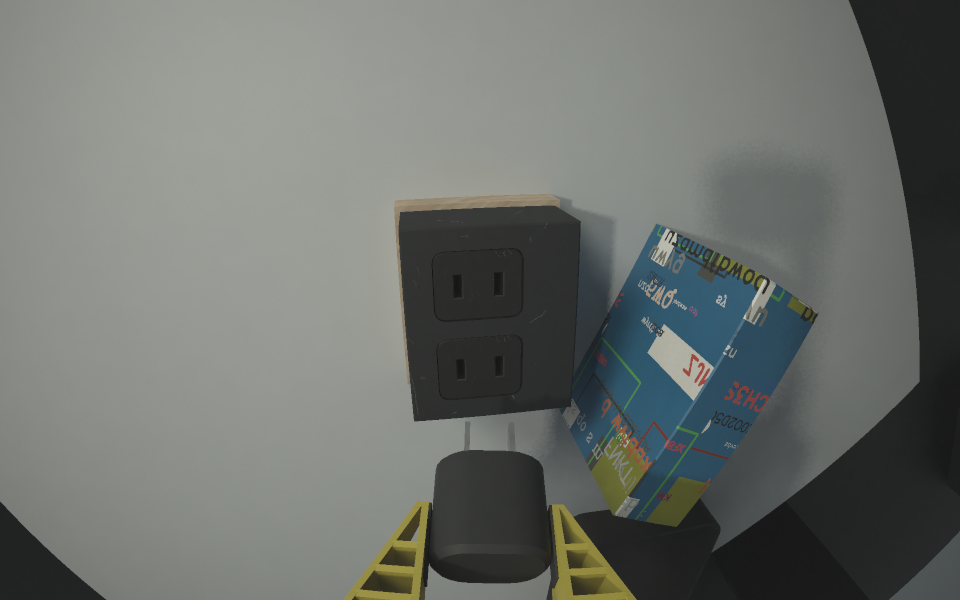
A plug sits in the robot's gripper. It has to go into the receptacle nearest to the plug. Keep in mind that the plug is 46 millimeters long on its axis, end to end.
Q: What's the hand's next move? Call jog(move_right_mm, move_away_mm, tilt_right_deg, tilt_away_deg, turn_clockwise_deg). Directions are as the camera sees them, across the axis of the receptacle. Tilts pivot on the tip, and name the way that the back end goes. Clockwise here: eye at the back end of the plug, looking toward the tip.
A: jog(2.5, -7.3, 11, -12, -2)

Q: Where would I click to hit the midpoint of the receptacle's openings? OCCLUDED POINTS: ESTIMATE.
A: (480, 368)

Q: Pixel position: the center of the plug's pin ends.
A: (489, 428)

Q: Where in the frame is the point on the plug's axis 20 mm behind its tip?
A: (489, 483)

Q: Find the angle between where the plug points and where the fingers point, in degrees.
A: 0

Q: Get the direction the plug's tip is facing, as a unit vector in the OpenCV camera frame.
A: [0.01, -0.56, 0.83]

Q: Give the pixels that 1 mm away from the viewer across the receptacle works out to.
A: 2.7

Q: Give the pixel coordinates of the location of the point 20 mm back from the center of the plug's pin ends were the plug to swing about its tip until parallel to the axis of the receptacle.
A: (500, 470)

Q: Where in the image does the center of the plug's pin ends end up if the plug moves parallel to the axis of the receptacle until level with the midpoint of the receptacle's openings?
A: (478, 388)
